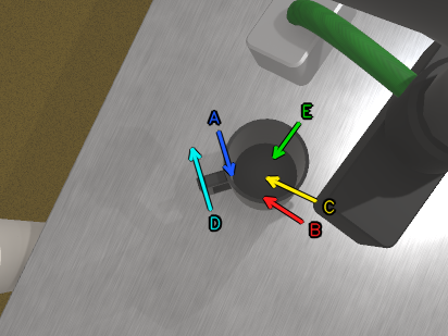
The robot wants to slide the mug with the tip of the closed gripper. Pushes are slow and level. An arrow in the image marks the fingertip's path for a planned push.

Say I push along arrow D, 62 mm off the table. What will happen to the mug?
It slides, and turns clockwise by about 40° (seen from above).
